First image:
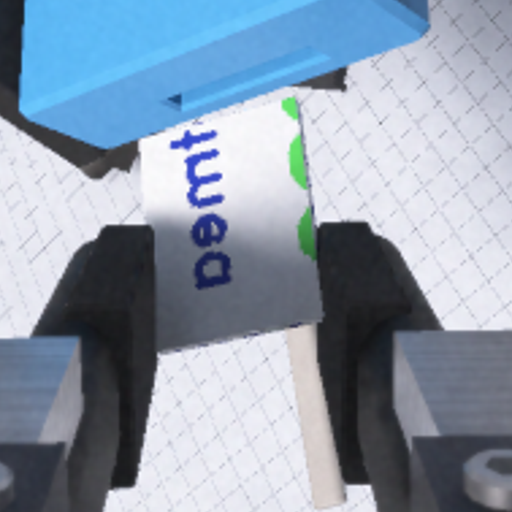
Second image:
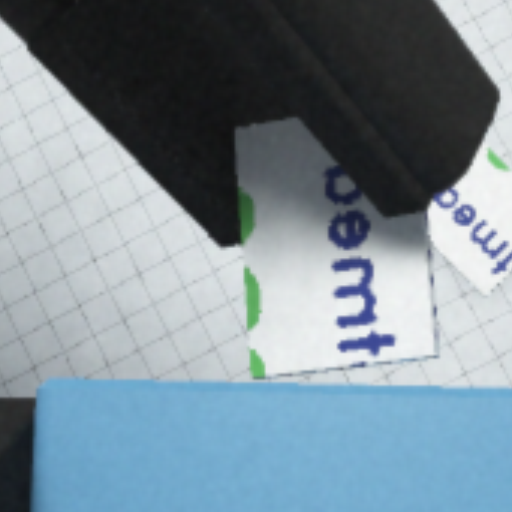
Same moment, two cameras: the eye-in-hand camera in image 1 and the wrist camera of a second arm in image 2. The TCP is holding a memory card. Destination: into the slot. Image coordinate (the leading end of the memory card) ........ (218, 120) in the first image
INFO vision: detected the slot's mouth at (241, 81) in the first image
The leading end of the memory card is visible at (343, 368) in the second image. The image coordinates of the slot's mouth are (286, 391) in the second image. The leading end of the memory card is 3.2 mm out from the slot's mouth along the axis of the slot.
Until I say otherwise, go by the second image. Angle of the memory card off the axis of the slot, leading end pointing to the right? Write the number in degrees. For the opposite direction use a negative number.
6.0
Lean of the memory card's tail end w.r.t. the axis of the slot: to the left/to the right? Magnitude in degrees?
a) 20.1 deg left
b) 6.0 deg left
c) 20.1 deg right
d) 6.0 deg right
b
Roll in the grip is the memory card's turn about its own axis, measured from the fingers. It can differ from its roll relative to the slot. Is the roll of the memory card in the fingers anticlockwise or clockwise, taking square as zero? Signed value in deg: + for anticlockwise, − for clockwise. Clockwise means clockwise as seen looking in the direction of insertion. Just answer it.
22.1
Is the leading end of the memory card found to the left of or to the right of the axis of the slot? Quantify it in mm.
Right, 6.7 mm
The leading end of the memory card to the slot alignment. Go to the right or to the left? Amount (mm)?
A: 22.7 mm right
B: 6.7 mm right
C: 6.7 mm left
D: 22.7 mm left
C
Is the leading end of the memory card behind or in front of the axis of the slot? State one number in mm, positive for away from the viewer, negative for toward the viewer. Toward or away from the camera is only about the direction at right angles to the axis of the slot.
1.9
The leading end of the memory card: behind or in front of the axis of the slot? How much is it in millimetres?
Behind, 1.9 mm
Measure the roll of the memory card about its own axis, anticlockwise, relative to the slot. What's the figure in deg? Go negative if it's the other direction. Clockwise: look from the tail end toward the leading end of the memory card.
-17.5
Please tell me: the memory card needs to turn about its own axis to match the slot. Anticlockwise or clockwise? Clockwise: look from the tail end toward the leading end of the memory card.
Anticlockwise
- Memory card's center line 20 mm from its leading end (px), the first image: (231, 251)
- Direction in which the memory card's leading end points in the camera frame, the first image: [-0.10, -0.91, 0.41]
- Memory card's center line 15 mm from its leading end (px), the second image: (334, 247)
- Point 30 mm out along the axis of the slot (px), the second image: (295, 146)
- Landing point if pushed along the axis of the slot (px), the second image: (342, 394)
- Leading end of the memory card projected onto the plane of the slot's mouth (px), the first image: (218, 99)
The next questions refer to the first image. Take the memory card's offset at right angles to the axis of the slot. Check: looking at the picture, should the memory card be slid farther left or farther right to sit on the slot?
Farther right
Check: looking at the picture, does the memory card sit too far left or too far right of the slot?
Too far left
